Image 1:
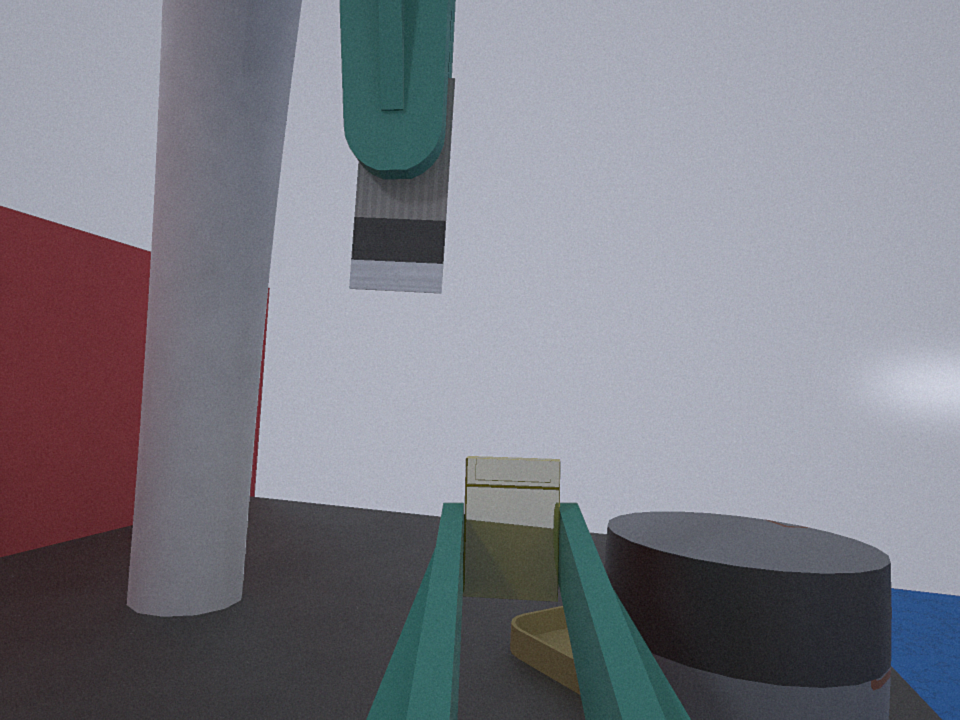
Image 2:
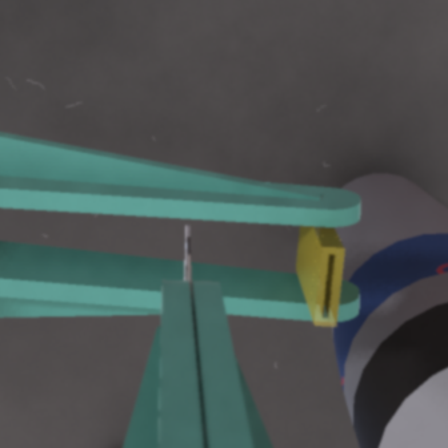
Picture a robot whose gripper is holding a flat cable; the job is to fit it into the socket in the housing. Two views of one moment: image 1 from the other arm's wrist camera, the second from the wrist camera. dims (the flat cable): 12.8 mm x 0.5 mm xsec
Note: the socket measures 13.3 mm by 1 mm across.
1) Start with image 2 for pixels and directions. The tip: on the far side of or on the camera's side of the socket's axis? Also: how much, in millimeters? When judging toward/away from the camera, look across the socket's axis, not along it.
Camera's side, 23.7 mm
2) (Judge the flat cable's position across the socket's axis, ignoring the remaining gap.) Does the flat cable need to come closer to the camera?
No.
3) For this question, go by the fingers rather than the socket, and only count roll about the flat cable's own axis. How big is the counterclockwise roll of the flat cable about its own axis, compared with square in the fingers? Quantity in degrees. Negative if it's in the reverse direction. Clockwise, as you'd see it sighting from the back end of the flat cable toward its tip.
0
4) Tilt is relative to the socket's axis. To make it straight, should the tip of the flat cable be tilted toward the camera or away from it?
The tip should be tilted 2° away from the camera.
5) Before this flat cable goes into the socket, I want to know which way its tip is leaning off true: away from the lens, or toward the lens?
Toward the lens
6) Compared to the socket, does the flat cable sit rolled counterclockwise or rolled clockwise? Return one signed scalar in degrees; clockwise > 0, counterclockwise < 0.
-1
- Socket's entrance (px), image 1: [513, 458]
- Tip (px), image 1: [395, 290]
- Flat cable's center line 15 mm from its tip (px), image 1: [402, 183]
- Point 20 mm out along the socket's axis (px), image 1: [515, 346]
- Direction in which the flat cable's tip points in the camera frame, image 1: [-0.06, 1.00, -0.05]
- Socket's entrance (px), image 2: [329, 287]
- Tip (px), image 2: [186, 261]
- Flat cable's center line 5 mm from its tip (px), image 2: [187, 277]
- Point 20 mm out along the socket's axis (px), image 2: [351, 342]
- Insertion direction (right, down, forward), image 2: [0.01, -0.22, 0.97]
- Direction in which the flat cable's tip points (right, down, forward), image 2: [0.02, -0.26, 0.97]
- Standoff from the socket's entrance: 25.1 mm
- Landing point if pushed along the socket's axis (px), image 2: [183, 203]
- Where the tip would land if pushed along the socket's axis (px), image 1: [389, 474]
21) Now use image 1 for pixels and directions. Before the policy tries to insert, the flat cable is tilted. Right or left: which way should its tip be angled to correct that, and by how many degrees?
Right, 2 degrees
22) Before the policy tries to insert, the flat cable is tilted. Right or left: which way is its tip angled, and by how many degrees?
Left, 2 degrees
